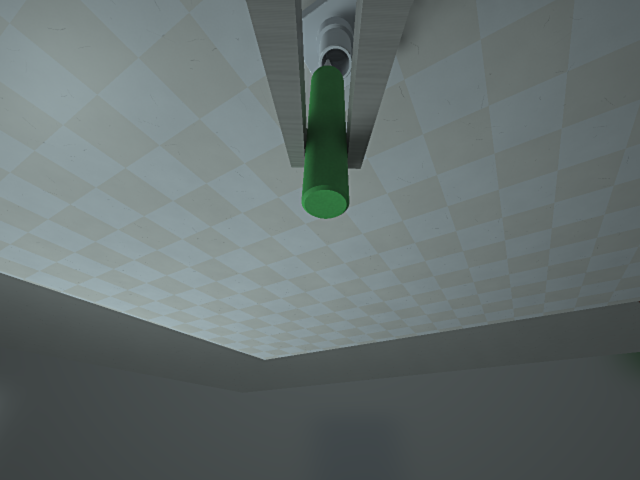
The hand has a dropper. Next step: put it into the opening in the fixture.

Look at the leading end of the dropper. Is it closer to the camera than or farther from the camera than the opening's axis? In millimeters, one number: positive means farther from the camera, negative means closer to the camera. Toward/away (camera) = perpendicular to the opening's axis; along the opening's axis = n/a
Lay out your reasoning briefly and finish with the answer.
Tip at [327, 61], opening at [335, 64]
Gap along the axis ≈ 7.5 mm
Pushed straight in, it lands at [327, 54]
Its miss has a component of 9.4 px closer to the camera
Scale that way ≈ 2.04 px/mm
Offset = 9.4 / 2.04 = 4.6 mm
Final answer: -4.6
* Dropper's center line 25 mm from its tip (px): [327, 86]
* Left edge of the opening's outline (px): [321, 64]
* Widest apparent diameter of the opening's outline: 31 px
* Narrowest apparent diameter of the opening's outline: 28 px
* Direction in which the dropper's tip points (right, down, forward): [0.00, -0.82, 0.57]
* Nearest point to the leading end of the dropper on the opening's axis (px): [335, 70]
